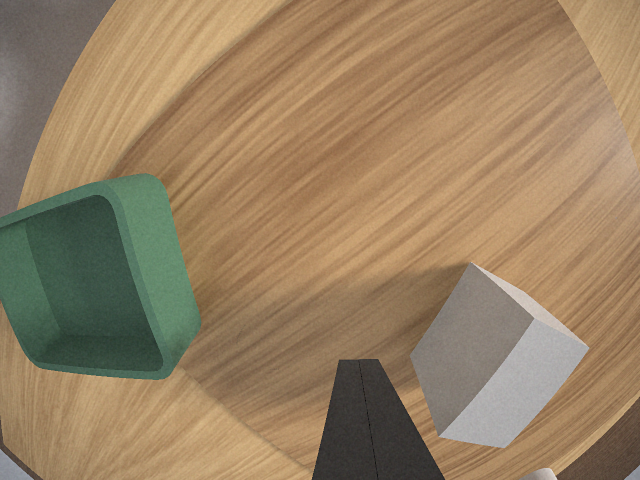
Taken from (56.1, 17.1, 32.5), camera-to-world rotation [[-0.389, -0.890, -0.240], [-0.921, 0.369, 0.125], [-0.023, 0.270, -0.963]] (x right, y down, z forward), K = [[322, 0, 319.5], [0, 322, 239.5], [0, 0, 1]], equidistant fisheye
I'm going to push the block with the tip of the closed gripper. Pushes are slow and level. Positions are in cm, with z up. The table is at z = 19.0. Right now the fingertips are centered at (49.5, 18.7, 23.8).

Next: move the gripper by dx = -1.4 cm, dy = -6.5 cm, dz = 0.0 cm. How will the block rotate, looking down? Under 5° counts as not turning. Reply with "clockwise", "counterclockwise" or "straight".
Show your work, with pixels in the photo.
The push goes from (357, 363) to (533, 321).
In the photo, it goes mostly right.
The center of mass is at (491, 355). Projected to the push's height, it's at (510, 380).
The push's line passes above the center of mass.
Pushing right, above the center of mass, turns it clockwise.
Answer: clockwise

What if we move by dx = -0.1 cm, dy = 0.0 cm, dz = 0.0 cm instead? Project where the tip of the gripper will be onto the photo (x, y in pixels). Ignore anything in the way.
(359, 366)

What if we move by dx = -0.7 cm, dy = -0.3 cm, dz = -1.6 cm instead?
(368, 349)
